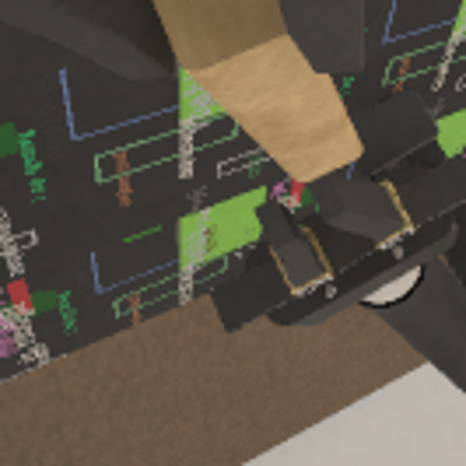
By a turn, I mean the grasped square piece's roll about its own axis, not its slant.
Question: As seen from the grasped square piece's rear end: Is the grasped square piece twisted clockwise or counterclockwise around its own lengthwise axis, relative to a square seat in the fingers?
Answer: Counterclockwise
